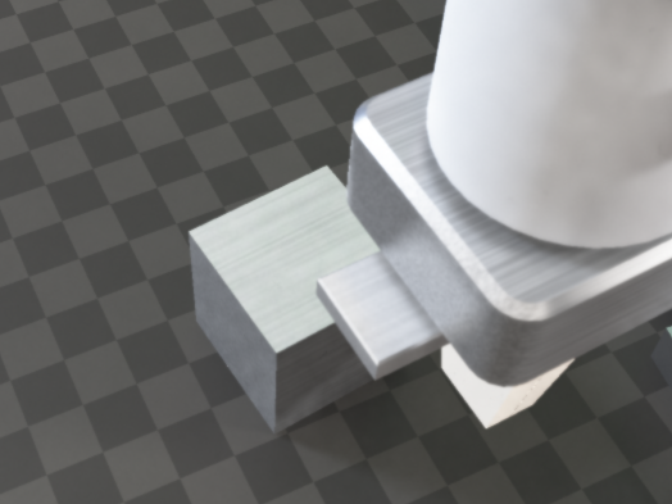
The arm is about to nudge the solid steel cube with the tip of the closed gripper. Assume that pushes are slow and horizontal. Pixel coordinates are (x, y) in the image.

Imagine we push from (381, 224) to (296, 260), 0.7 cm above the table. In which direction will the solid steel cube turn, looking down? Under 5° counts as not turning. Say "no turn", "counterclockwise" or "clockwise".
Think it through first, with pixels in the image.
In the image, it goes mostly left.
The center of mass is at (300, 300). Projected to the push's height, it's at (299, 328).
The push's line passes above the center of mass.
Pushing left, above the center of mass, turns it counterclockwise.
Answer: counterclockwise
